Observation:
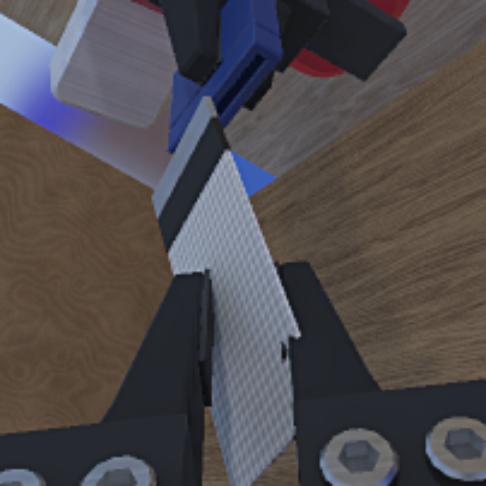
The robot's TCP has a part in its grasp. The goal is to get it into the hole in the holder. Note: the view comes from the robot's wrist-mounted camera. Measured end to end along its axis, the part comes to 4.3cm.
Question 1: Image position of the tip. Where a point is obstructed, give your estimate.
(179, 149)
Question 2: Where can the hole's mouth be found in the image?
(223, 106)
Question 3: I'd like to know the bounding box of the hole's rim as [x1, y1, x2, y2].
[183, 55, 266, 153]
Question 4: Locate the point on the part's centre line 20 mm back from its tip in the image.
(217, 267)
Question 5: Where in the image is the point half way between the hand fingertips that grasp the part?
(243, 285)
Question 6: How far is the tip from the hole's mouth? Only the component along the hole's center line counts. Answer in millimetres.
12 mm
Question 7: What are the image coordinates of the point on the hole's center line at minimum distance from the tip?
(224, 155)
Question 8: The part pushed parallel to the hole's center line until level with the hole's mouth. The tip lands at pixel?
(182, 100)
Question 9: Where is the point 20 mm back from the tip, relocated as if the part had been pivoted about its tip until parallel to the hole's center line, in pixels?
(173, 256)
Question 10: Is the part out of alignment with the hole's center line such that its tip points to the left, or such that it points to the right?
left
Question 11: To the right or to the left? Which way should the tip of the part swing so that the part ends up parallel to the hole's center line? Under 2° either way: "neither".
right
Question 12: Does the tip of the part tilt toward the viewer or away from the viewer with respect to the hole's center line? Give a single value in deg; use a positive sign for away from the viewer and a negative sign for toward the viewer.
-10
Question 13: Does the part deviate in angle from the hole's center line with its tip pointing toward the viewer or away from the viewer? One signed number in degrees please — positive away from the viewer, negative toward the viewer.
-10
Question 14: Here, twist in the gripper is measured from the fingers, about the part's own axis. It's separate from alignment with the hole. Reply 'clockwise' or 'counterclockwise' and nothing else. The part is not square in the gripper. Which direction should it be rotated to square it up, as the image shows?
counterclockwise
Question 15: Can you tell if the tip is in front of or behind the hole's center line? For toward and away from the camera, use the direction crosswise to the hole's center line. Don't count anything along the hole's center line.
in front
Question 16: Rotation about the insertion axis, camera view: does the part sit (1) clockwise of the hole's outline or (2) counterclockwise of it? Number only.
2
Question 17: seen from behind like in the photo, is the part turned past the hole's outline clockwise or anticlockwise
anticlockwise
